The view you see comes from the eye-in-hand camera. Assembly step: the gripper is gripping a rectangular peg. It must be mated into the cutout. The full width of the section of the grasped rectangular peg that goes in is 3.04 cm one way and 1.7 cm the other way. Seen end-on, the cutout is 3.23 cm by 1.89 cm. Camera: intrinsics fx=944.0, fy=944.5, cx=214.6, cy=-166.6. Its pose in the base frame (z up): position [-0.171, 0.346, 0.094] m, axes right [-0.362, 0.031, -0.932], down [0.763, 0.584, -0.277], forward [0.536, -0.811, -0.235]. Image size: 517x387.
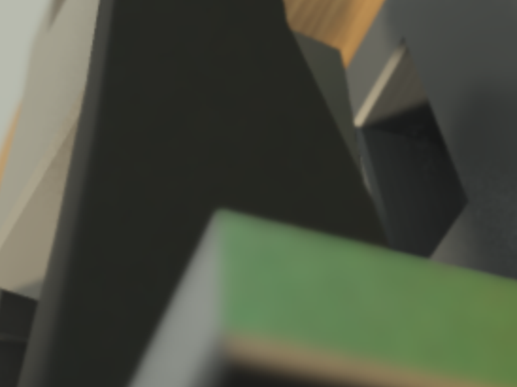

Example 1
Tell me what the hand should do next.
Swing the rectangular peg's tail end 8.0° toward the bottom of the picture, pivoting on its leading end. Move the rectangular peg 2 mm toward the top of the picture and 3 mm further from the camera. Then guide it straight in.
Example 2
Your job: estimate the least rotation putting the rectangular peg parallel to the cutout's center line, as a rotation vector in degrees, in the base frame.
[-6, 6, 0]
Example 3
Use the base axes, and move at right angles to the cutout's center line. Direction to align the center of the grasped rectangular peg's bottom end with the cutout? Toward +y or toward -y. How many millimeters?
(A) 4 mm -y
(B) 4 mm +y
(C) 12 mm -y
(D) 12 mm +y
A
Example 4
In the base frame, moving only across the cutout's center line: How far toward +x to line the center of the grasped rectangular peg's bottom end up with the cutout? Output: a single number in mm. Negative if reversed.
1
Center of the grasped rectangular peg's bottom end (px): [329, 159]
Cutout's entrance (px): [402, 158]
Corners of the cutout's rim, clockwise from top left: [402, 44], [463, 200], [402, 289], [355, 124]
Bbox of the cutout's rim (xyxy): [355, 44, 463, 289]
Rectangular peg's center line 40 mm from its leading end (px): [83, 63]
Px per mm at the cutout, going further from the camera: 3.2
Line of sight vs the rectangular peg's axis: 65.0°
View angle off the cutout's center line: 61.4°
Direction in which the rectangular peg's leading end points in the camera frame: [0.89, 0.41, 0.20]
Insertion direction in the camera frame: [0.93, 0.28, 0.23]
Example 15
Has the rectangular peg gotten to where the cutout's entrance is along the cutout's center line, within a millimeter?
No
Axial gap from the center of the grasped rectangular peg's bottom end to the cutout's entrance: 13 mm
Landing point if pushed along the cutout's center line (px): [408, 176]
